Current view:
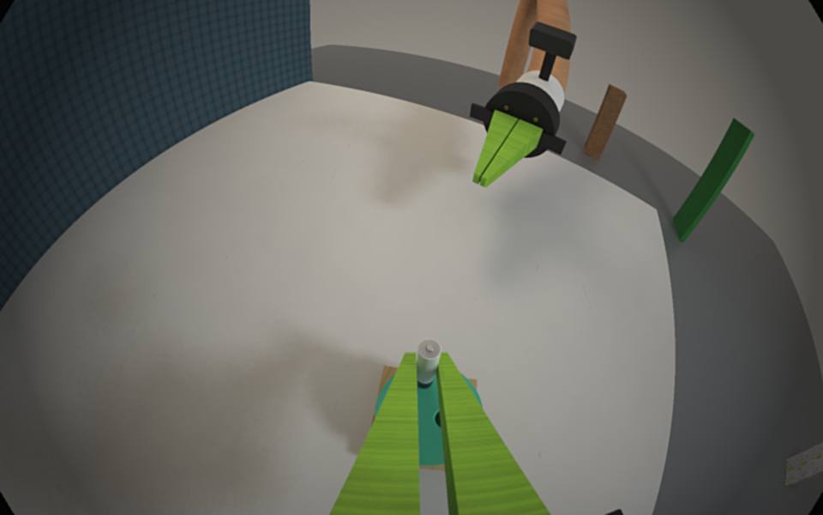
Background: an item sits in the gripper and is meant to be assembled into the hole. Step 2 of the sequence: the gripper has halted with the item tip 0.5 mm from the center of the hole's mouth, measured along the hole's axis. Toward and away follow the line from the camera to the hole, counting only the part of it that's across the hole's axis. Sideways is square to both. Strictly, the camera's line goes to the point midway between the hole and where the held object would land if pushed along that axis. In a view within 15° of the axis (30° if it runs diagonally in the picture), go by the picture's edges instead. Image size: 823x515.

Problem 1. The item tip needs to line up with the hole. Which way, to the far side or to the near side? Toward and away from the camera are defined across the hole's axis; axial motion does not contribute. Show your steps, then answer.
Leading end at (423, 380), hole at (444, 418)
Gap along the axis ≈ 0.5 mm
Pushed straight in, it lands at (423, 380)
Its miss has a component of 19.5 px to the far side
Scale that way ≈ 1.67 px/mm
Offset = 19.5 / 1.67 = 11.7 mm
Answer: near side
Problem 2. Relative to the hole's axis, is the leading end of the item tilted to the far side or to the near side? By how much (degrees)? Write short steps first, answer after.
If it were straight, the item would be seen about 18° from end-on
It's seen about 19° from end-on
Its back end leans 19 - 18 = 1° to the far side, so its leading end points to the near side
Answer: near side, 1 degree
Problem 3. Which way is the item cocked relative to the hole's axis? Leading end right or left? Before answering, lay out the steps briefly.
Leading end at (423, 380)
30 mm back along its center line: (427, 360)
If it were straight, that would be at (431, 363)
The difference has a component of 4.8 px left
At about 2.03 px/mm, that's 4.8 / 2.03 = 2.4 mm
Its back end leans asin(2.4 / 30) = 5° that way, so its leading end points right
Answer: right
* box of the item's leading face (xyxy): [415, 372, 432, 388]
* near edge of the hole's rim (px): (439, 426)
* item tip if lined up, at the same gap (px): (445, 418)
